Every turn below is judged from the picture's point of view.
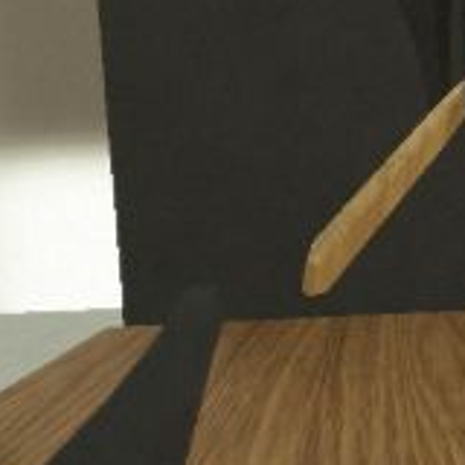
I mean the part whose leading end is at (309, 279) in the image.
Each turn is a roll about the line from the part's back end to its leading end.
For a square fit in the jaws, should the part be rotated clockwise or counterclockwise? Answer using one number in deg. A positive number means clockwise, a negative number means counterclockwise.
-24
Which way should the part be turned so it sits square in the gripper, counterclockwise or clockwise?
counterclockwise
